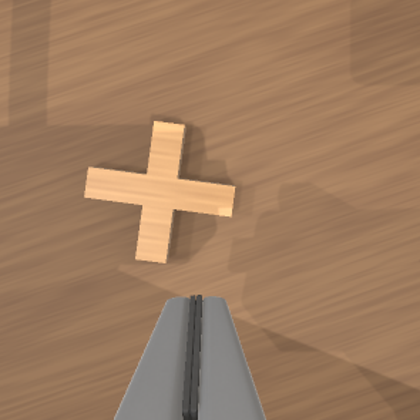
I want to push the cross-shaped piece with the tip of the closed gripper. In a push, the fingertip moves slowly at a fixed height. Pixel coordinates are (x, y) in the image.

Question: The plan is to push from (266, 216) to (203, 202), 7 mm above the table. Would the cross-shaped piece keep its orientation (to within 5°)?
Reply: Yes.

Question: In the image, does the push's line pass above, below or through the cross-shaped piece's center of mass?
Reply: Through it
